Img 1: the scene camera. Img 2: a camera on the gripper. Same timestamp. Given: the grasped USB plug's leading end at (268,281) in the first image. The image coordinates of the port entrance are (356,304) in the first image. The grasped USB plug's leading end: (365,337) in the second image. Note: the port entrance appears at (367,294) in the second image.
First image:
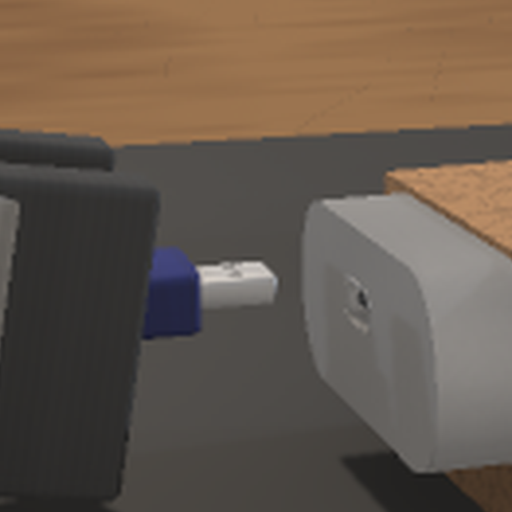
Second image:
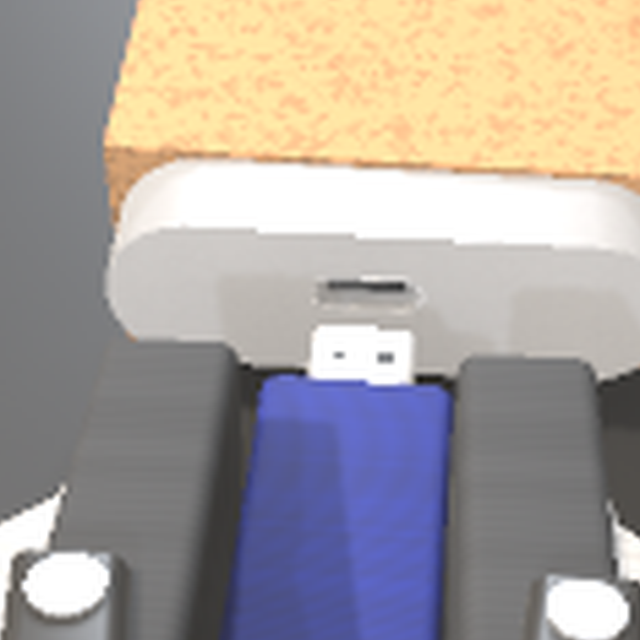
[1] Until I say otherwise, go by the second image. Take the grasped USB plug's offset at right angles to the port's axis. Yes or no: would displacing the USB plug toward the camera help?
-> No

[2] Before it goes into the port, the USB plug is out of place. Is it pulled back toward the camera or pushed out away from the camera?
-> Pulled back

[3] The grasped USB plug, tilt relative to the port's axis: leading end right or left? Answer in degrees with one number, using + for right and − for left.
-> 2
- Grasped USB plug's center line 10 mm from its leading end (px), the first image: (156,292)
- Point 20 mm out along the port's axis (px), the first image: (134,327)
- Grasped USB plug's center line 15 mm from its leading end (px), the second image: (349,480)
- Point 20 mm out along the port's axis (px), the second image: (355,473)
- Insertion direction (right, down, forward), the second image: [0.05, -0.77, 0.63]
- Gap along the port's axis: 8.0 mm
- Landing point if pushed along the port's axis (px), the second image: (369,270)
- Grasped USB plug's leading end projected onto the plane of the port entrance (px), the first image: (356,272)

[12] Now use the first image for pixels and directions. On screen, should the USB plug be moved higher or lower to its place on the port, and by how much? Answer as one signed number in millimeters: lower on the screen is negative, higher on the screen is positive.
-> -2.7 mm

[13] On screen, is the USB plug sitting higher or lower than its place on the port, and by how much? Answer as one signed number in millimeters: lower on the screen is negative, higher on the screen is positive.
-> +2.7 mm
